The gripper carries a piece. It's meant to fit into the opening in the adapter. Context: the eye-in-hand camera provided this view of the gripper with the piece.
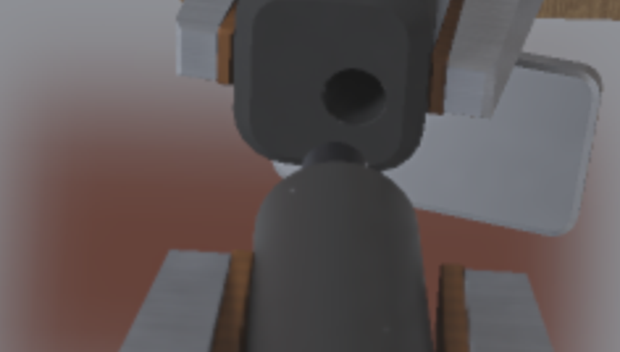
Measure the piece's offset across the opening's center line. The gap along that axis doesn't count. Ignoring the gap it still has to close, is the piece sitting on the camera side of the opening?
Yes
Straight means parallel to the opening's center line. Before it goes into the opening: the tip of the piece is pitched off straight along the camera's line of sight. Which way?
Away from the lens
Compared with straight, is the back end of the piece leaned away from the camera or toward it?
Toward the camera
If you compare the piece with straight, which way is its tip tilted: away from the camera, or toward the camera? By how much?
Away from the camera, 3 degrees
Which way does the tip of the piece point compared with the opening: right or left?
Left
